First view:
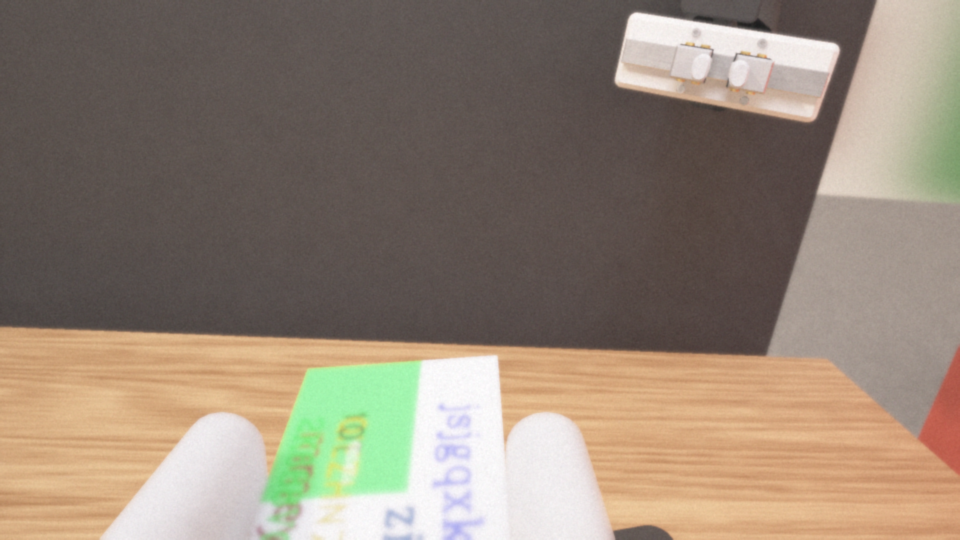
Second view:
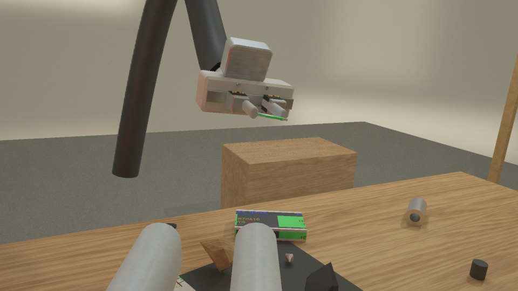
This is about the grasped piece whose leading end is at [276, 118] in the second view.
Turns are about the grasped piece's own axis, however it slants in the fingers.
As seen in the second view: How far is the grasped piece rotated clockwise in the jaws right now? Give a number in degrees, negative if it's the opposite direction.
5
